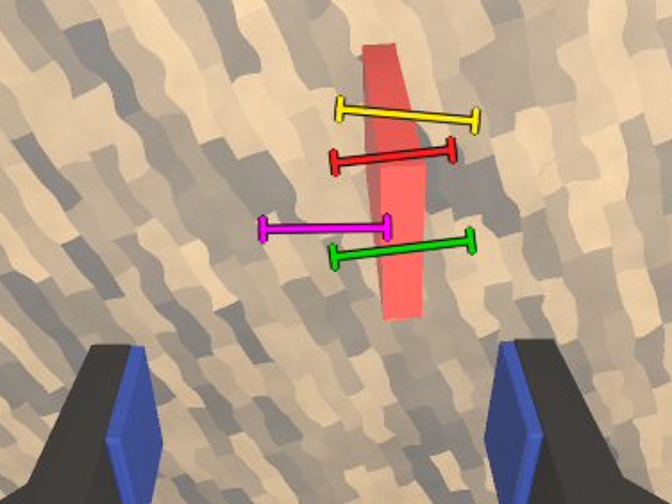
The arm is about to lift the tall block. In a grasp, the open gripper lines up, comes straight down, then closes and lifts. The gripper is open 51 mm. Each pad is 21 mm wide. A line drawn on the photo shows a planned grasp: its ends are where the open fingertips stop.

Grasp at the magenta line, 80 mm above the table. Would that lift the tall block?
No
